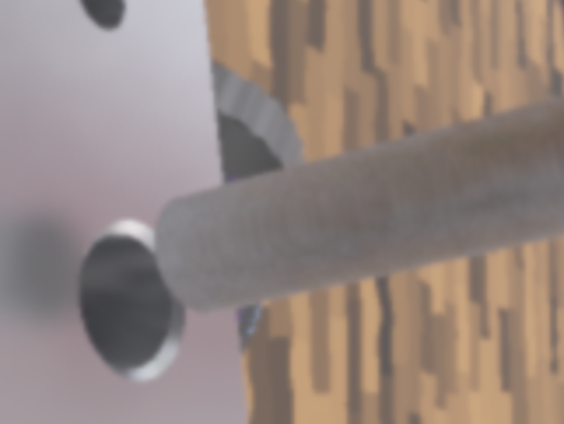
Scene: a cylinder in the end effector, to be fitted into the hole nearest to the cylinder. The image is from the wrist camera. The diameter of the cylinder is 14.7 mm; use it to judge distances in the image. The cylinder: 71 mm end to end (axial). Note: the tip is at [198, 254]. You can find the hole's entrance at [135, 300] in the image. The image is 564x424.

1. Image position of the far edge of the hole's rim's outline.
[178, 295]
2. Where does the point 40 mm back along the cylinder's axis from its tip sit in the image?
[486, 185]
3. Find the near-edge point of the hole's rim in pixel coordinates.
[87, 306]
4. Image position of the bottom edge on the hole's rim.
[144, 369]
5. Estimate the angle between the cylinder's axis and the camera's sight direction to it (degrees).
51°
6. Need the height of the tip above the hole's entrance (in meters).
0.011 m
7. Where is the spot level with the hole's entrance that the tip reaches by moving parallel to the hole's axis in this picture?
[122, 262]
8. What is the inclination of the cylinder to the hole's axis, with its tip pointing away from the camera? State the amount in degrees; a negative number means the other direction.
4
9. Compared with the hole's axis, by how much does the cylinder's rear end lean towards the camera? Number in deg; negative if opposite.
4
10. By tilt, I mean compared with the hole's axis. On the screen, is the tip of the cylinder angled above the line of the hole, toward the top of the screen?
No
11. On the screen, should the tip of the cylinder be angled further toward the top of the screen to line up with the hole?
Yes
